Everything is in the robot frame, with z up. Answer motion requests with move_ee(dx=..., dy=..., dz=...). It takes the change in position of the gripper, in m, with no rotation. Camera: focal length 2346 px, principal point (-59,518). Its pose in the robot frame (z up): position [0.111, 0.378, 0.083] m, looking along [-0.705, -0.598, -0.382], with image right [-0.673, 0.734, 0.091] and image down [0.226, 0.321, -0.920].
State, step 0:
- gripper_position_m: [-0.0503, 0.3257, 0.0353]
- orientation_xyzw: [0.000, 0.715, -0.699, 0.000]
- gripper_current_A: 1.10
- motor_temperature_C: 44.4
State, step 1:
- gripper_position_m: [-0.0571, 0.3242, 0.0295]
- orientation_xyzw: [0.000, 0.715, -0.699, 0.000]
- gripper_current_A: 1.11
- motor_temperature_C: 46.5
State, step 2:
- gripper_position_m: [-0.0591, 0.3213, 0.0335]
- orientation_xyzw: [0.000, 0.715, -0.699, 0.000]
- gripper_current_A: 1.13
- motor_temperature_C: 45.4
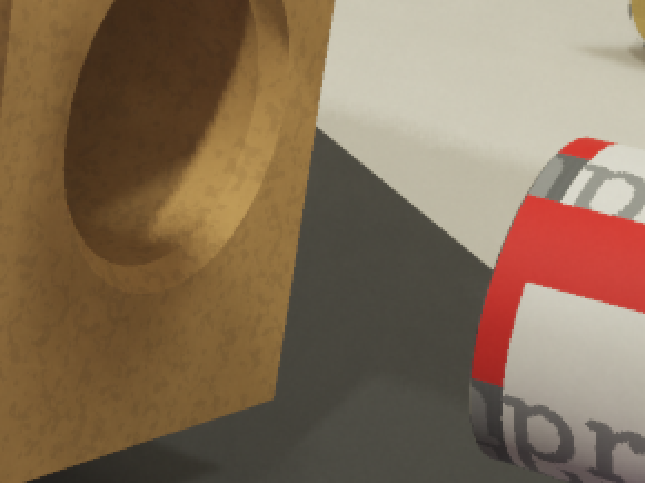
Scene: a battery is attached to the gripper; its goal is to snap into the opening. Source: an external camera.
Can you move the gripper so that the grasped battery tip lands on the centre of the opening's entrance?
move_ee(dx=-0.0001, dy=-0.0364, dz=0.0065)

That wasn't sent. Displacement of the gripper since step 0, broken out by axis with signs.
[-0.0088, -0.0044, -0.0018]

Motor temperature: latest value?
45.4 C
